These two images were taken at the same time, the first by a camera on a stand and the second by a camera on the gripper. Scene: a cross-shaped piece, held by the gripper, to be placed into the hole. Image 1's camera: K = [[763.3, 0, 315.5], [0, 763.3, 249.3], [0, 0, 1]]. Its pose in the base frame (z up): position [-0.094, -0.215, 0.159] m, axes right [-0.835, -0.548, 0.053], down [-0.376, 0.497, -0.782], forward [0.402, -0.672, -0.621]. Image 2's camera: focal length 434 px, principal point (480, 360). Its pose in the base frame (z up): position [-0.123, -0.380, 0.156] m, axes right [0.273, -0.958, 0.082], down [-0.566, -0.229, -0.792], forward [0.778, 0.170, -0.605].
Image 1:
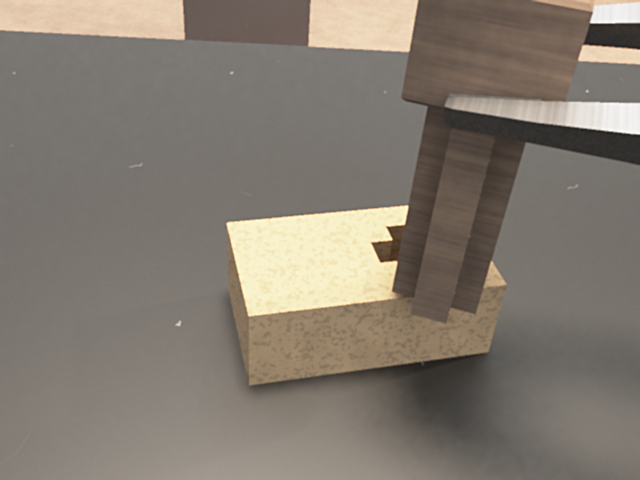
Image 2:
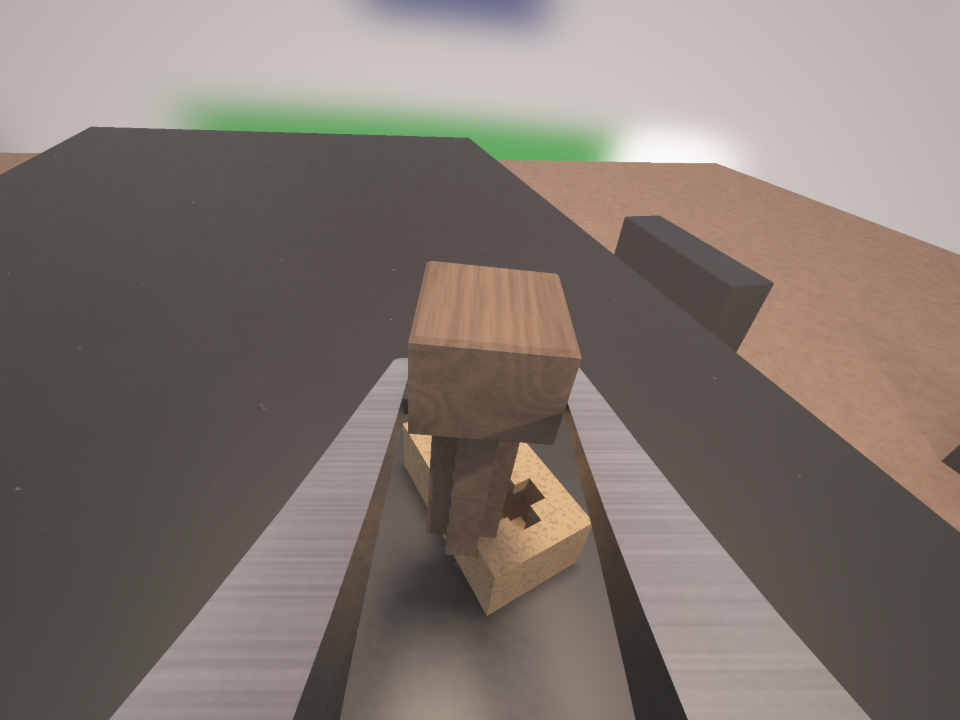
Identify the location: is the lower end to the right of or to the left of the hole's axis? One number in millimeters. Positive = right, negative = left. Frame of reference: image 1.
8.3
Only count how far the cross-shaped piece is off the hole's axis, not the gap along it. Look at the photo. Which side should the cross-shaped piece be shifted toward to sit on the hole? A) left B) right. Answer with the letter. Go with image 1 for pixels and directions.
A
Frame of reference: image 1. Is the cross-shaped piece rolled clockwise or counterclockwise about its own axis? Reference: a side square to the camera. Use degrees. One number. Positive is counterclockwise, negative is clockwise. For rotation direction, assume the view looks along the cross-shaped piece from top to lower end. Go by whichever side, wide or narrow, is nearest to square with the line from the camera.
-2
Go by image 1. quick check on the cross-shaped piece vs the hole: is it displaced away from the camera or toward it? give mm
toward the camera, 17.8 mm
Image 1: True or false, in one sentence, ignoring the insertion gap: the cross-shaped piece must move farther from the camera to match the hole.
True, it must move farther from the camera.
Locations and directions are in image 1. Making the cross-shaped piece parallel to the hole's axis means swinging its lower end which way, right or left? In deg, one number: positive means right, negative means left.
2
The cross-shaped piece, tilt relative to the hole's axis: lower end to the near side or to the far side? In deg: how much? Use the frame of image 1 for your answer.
near side, 1°
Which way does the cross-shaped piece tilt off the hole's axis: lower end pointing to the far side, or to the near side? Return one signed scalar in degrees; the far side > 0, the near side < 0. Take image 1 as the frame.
-1
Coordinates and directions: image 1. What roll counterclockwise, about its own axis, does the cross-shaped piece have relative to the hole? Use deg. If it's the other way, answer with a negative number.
-31
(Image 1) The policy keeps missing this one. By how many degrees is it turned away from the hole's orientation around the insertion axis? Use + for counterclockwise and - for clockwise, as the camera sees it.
-31°
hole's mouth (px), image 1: (413, 248)
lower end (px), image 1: (436, 292)
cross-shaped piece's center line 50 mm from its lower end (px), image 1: (477, 123)
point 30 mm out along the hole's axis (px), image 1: (428, 158)
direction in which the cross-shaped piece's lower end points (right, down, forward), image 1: [-0.09, 0.79, 0.61]
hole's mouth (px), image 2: (511, 500)
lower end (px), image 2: (461, 522)
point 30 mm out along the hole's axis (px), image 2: (523, 442)
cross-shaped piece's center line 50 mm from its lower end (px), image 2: (477, 417)
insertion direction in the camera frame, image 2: [-0.08, 0.79, 0.61]
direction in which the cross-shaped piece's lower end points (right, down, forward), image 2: [-0.11, 0.77, 0.63]
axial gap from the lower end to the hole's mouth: 0.6 mm
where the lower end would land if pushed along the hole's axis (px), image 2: (461, 523)
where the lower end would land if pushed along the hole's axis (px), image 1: (435, 293)
